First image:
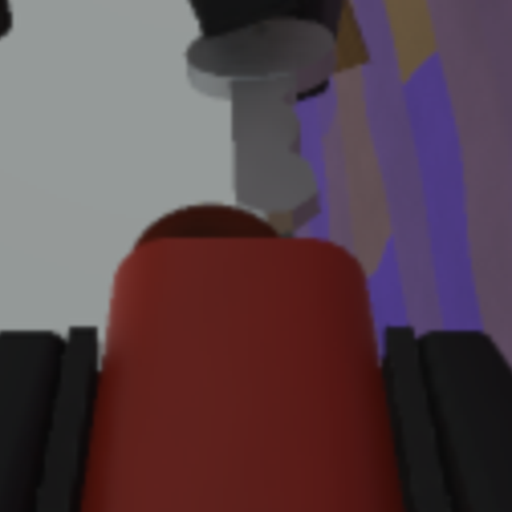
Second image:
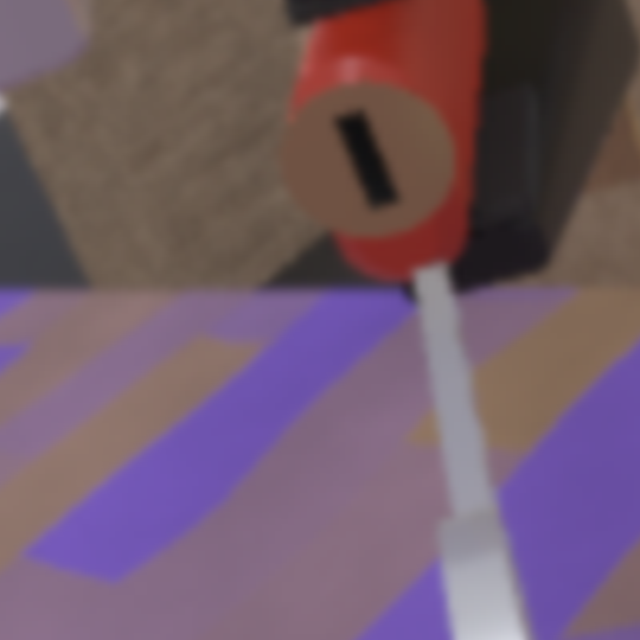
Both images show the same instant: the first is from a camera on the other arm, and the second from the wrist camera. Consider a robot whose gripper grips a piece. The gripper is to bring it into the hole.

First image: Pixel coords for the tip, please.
x=280, y=222

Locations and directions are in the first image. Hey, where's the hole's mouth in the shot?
x=210, y=273

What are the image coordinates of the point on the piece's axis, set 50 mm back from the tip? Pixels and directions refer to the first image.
x=259, y=40

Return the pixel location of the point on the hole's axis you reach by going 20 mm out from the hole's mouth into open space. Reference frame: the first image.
x=214, y=135

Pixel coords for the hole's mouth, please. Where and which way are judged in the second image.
x=367, y=160

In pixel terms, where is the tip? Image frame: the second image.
x=438, y=297

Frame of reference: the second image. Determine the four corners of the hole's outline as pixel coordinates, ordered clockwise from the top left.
x=332, y=117, x=364, y=108, x=402, y=201, x=370, y=211

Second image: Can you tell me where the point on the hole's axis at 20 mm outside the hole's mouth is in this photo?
x=338, y=302

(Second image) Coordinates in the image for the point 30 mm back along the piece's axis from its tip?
x=485, y=554

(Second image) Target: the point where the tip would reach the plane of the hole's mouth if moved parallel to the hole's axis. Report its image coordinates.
x=447, y=211

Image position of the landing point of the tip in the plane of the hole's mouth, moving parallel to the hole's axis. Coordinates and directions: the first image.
x=286, y=316

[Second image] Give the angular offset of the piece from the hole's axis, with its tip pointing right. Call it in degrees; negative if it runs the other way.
-9

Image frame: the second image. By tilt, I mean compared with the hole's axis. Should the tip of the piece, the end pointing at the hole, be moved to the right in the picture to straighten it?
Yes

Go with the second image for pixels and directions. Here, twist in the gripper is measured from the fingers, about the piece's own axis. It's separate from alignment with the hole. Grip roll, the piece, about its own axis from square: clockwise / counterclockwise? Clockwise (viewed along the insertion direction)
counterclockwise

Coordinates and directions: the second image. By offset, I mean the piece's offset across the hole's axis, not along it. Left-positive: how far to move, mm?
7.4 mm

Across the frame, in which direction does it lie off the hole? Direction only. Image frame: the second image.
right

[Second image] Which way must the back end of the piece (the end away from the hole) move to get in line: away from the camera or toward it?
Away from the camera

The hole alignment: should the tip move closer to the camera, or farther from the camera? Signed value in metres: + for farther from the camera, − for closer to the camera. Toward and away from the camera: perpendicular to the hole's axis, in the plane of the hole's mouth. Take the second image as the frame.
-0.0039

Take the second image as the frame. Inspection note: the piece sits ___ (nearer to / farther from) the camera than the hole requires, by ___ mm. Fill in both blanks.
Farther from, 3.9 mm

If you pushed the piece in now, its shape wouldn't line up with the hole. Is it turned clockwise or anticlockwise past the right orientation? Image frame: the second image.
It's turned clockwise past it.

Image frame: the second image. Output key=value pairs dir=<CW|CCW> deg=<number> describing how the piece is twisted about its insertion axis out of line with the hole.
dir=CW deg=6
